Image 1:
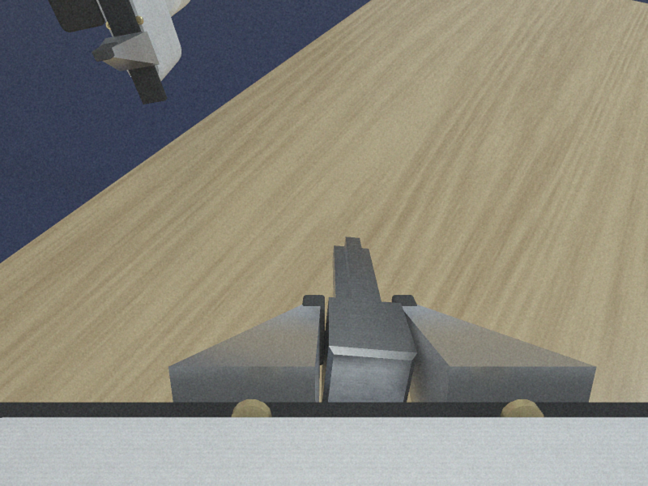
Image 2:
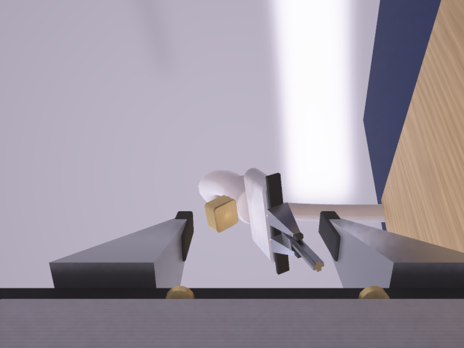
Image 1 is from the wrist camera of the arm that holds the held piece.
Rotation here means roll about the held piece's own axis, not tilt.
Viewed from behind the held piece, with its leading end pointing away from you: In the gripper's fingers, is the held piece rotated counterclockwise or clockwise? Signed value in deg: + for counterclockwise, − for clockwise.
-6
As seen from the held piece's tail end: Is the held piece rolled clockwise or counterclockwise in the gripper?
Clockwise
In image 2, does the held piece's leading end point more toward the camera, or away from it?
Toward
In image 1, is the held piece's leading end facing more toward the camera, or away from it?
Away
